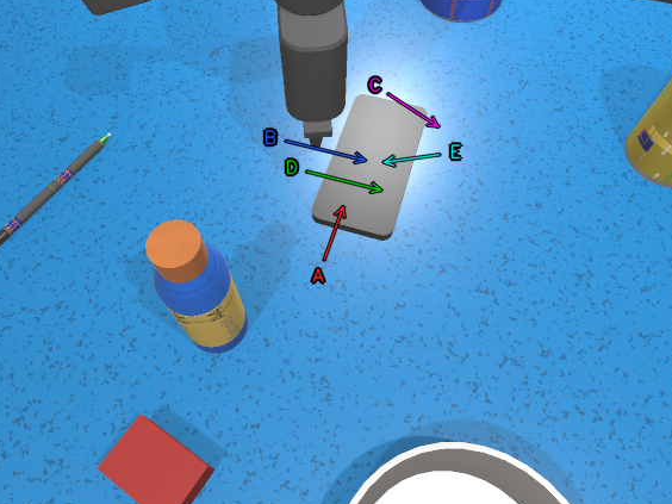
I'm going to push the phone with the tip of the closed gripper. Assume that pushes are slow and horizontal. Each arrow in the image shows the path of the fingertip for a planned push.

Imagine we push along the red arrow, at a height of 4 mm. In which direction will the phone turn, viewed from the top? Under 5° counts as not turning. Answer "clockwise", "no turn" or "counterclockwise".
no turn
